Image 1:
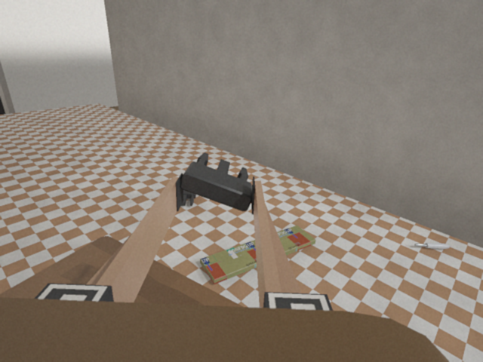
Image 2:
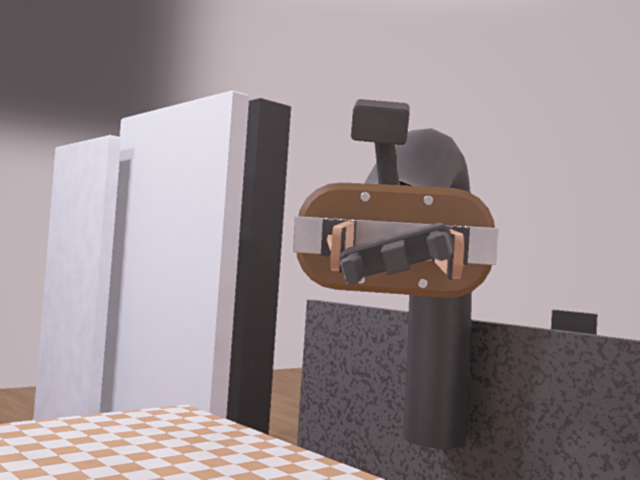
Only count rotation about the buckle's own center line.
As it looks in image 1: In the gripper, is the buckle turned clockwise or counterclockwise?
Clockwise
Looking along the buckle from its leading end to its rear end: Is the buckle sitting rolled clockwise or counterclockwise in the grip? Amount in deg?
19 degrees counterclockwise
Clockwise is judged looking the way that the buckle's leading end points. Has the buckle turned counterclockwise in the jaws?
No
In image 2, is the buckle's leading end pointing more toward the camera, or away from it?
Toward
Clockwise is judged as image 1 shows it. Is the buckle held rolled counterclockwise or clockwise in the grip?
Clockwise
